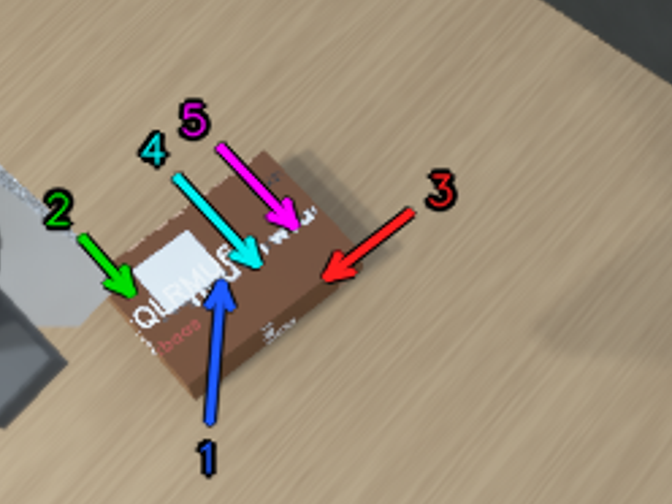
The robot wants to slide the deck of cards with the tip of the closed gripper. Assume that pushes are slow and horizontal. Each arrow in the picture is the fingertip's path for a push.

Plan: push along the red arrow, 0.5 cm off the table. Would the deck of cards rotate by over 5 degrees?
Yes

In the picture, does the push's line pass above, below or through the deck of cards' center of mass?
Below it

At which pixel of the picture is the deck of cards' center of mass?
(230, 272)

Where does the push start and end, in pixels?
From (409, 213) to (328, 276)
